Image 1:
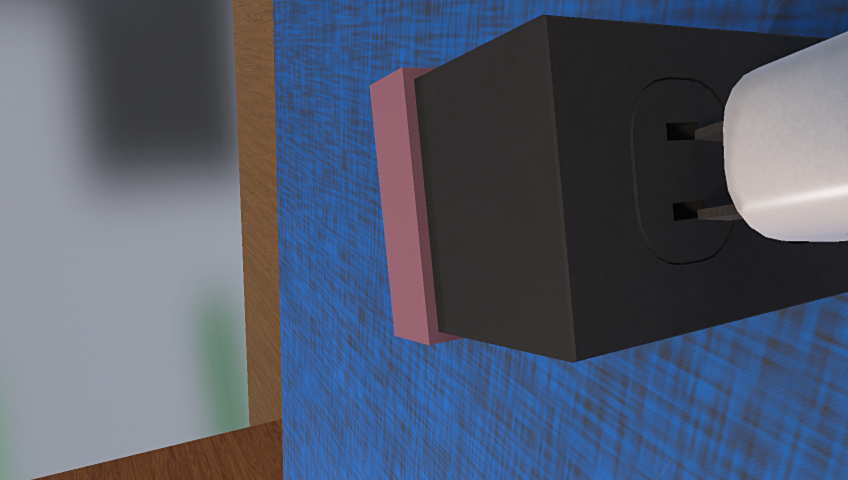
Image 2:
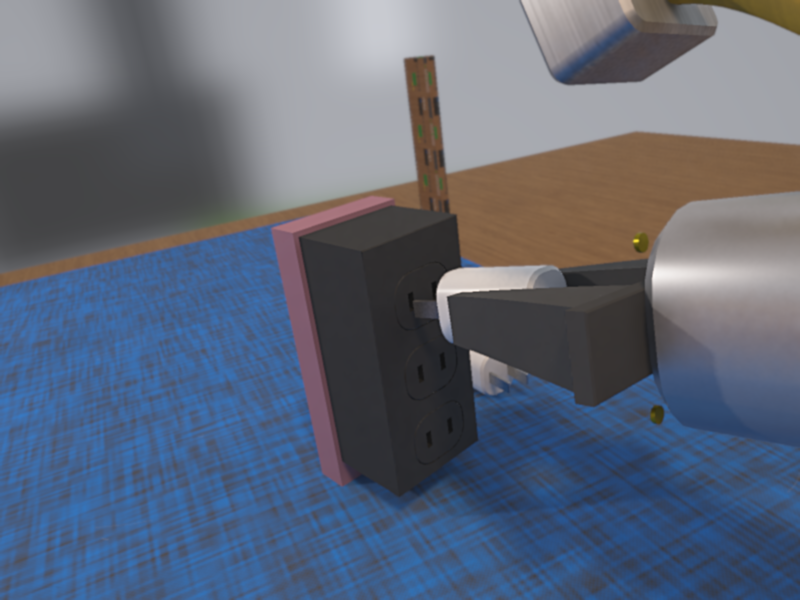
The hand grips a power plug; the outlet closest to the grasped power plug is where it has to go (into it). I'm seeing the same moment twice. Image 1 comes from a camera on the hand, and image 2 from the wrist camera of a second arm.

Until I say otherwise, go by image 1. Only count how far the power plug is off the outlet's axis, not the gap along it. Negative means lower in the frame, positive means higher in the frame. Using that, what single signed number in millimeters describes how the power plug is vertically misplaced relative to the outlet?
-1.3 mm
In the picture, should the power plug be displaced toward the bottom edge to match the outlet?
No
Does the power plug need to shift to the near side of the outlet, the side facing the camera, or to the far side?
near
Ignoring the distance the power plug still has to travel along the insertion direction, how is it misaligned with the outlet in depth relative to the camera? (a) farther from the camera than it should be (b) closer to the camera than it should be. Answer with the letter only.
a
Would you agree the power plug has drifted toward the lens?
No
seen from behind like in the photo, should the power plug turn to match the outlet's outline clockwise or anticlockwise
anticlockwise
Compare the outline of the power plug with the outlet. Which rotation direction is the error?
Clockwise
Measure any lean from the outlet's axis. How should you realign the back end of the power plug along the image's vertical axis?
Tilt it down
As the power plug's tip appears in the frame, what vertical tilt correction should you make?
Tip tilted up
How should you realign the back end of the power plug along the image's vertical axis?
Tilt it down
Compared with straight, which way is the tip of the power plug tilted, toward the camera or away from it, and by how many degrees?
Away from the camera, 9.7°
